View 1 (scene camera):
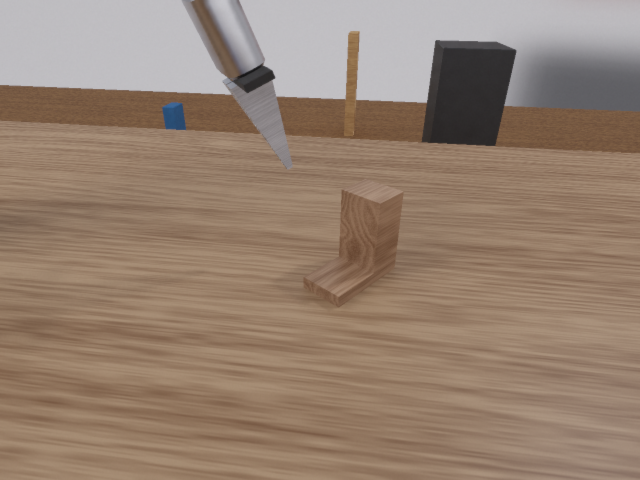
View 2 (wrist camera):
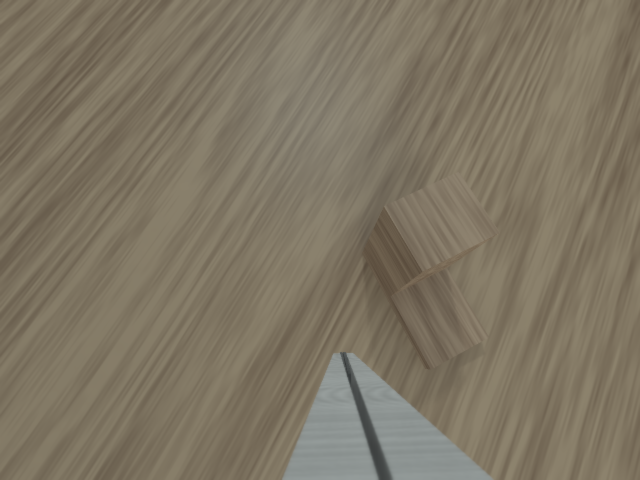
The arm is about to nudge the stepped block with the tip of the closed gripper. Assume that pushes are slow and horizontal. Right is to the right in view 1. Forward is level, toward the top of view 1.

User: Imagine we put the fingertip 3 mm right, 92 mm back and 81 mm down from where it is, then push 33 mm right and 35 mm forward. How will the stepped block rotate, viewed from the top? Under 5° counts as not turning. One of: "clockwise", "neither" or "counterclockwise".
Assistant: neither
